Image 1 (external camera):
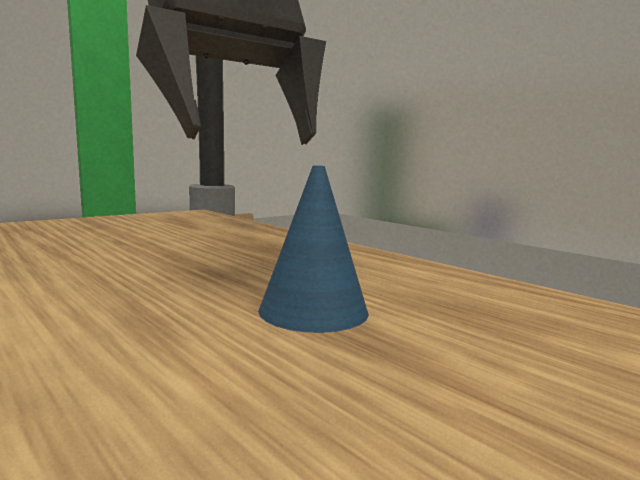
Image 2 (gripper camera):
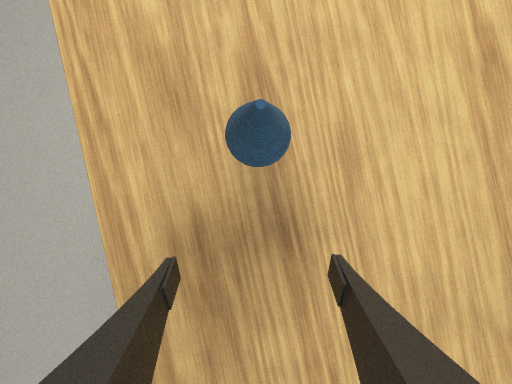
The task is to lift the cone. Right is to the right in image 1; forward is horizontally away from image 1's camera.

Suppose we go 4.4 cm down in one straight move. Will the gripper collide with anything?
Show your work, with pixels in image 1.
Path of the gripper's tip: (255, 136) to (255, 197)
Height above the table: 9.9 cm to 5.5 cm
Nothing is in the way.
Answer: No.
